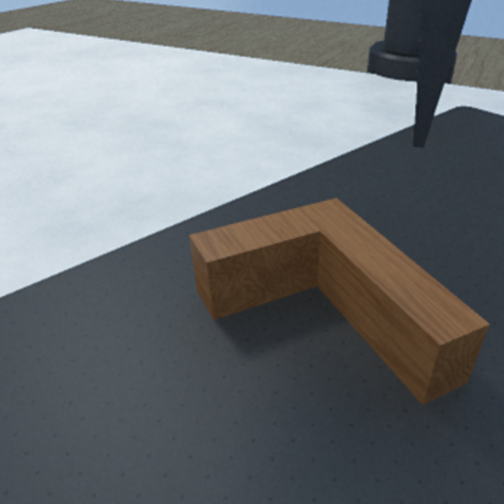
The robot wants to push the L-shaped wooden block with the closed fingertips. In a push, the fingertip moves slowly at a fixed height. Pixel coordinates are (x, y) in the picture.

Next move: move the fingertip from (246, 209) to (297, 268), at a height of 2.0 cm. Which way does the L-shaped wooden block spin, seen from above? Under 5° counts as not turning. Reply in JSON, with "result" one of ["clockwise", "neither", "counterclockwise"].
{"result": "counterclockwise"}
